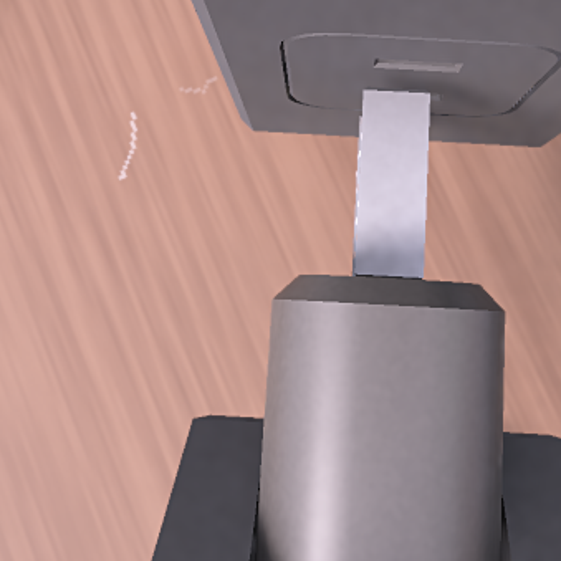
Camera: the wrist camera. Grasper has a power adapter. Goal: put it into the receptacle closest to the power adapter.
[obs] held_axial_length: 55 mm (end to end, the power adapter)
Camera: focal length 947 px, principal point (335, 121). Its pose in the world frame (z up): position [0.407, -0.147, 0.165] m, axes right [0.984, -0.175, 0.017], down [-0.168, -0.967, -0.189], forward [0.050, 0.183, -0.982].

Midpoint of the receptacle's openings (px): (410, 81)
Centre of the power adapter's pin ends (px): (392, 103)
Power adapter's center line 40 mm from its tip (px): (374, 519)
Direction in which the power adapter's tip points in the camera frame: [0.05, -0.98, 0.19]
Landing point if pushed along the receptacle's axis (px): (393, 88)
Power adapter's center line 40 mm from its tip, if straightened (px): (373, 519)
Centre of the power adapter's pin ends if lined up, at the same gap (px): (410, 97)
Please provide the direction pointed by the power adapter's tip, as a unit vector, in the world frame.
[0.23, 0.97, 0.00]
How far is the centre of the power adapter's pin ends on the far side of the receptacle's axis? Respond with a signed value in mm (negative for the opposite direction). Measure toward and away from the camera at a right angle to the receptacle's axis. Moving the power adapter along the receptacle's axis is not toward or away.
3.2
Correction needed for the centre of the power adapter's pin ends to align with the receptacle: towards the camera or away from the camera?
Towards
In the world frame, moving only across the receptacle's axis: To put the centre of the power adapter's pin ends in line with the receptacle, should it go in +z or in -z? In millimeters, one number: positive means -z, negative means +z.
-3.3
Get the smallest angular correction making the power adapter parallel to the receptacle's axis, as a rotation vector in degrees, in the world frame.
[0, 0, 0]
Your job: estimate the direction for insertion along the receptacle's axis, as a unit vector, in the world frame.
[0.23, 0.97, 0.00]
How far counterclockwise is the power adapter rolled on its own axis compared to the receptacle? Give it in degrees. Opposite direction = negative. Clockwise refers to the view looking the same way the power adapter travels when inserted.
1
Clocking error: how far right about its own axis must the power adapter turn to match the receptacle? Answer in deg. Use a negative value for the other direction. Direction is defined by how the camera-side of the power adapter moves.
1
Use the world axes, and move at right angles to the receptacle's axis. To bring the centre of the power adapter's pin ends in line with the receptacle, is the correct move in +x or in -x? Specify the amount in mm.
+x, 1.5 mm
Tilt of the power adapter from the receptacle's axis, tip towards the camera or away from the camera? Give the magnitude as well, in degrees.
0 degrees
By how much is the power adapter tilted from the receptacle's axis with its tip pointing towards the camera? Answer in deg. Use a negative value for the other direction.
0
